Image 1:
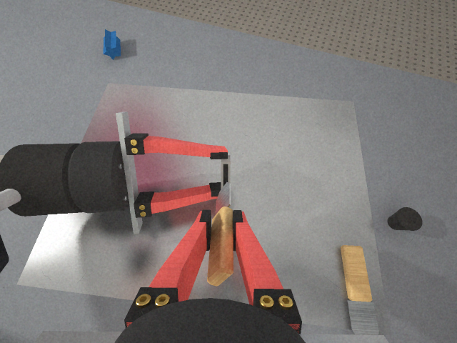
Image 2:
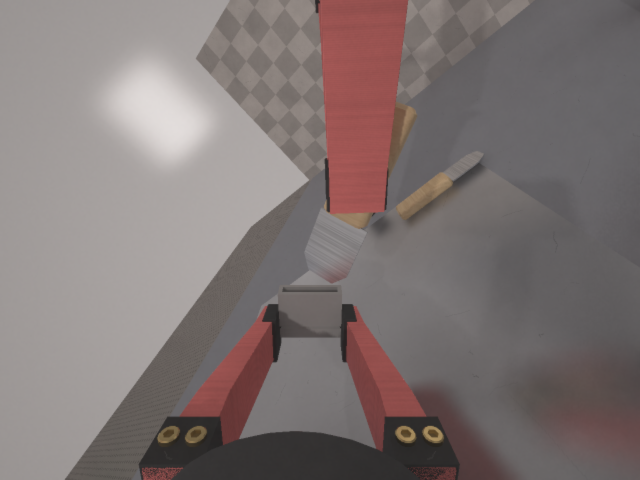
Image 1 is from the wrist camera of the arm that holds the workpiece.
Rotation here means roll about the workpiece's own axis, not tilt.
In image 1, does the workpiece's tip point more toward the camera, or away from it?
Away
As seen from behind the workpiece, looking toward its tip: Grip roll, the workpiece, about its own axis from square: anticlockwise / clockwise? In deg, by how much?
Clockwise, 29°
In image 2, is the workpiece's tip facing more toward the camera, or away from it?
Away
